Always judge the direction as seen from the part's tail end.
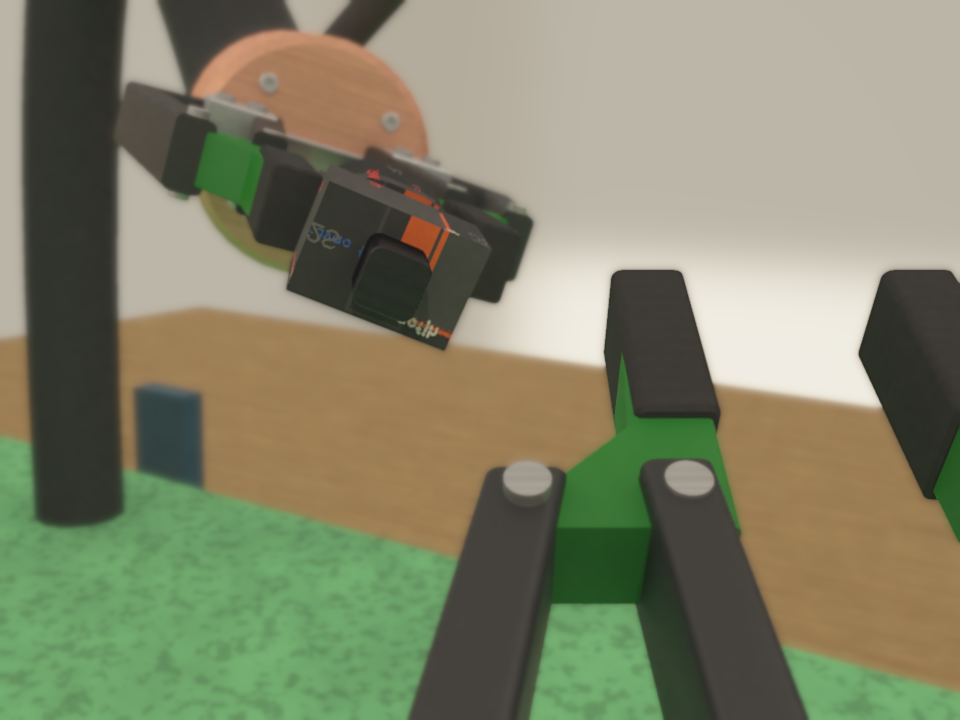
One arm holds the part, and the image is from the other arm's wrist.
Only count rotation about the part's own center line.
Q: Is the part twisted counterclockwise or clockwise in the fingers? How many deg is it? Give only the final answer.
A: Counterclockwise, 6 degrees
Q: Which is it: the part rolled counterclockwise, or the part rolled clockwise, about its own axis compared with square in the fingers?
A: Counterclockwise
